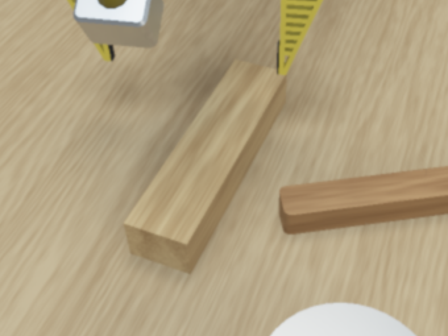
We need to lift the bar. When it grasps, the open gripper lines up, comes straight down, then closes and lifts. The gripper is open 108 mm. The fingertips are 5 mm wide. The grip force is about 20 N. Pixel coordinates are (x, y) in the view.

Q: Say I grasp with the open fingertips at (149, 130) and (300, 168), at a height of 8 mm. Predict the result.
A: It's held firmly, and lifts cleanly.
